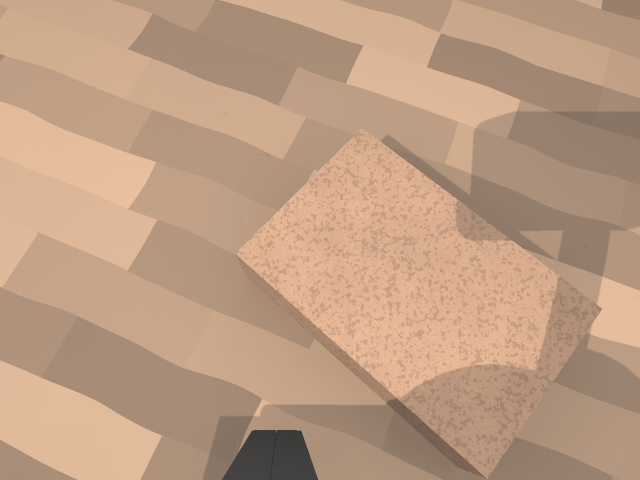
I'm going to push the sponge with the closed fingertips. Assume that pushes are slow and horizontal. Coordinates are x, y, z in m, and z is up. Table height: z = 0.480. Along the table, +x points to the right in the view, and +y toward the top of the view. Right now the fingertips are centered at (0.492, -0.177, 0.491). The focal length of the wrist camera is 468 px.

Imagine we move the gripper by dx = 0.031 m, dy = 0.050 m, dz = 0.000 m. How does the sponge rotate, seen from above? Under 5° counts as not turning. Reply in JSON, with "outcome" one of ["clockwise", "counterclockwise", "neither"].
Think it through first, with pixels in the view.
The push goes from (277, 438) to (371, 283).
In the view, it goes mostly up.
The center of mass is at (408, 291).
The push's line passes left of the center of mass.
Pushing up, left of the center of mass, turns it clockwise.
Answer: {"outcome": "clockwise"}
